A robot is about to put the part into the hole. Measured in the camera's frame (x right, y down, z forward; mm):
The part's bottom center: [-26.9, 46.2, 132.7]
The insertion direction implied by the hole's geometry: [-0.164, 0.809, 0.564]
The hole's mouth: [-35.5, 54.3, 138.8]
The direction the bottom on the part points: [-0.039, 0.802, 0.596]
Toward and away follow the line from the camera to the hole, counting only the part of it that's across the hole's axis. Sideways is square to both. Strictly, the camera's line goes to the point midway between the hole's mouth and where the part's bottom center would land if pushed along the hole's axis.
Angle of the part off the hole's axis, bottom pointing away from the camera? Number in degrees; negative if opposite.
1

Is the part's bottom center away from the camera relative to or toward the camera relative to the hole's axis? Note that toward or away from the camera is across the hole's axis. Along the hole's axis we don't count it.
Toward

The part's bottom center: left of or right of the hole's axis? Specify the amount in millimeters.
Right, 7 mm

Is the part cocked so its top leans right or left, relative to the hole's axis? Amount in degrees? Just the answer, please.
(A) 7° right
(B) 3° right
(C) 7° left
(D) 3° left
C
